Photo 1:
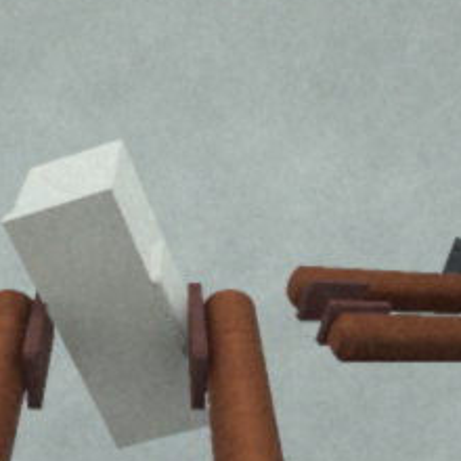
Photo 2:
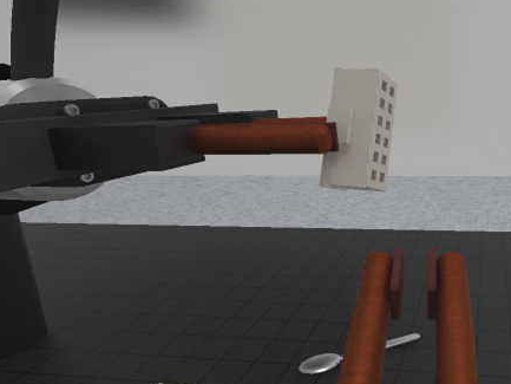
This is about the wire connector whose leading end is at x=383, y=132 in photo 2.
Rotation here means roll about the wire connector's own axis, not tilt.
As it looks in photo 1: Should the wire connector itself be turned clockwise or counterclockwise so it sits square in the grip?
Clockwise
